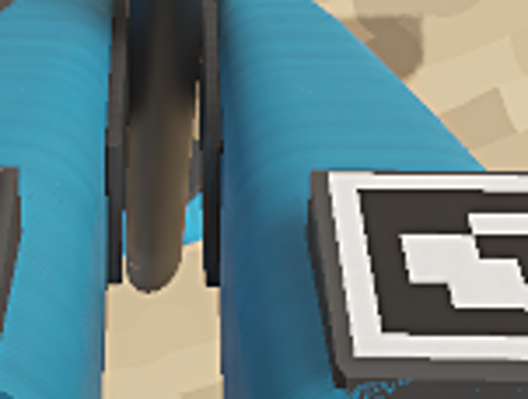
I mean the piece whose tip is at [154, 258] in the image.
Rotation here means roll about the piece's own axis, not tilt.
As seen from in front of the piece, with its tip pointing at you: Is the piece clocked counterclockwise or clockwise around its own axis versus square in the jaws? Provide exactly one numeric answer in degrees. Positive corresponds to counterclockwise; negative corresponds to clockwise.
20
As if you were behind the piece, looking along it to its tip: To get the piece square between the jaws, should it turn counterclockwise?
yes
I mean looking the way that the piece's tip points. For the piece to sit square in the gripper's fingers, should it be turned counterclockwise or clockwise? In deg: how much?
counterclockwise, 20°
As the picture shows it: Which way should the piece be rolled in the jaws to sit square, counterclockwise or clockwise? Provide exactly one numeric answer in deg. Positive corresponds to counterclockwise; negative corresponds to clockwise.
20
